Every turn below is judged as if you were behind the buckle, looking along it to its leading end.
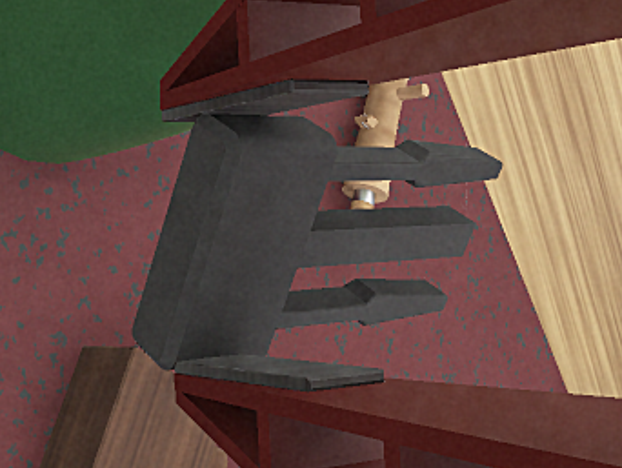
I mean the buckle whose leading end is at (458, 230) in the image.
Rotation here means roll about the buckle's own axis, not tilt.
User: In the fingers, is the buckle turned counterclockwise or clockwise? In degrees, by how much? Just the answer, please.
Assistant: 30.2° clockwise
